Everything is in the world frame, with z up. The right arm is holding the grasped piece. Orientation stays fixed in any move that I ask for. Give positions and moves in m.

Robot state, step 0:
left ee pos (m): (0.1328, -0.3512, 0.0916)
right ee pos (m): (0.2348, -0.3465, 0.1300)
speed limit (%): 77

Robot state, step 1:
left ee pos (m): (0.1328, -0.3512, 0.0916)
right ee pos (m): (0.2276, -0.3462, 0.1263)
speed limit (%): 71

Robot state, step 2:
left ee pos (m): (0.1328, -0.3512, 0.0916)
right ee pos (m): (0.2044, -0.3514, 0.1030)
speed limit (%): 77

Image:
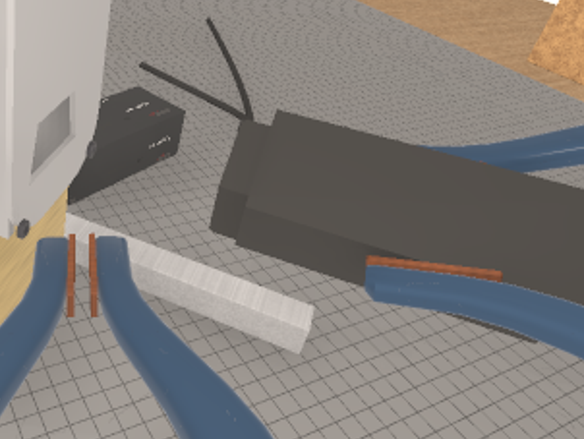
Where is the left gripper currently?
(0.1328, -0.3512, 0.0916)
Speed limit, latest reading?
77%
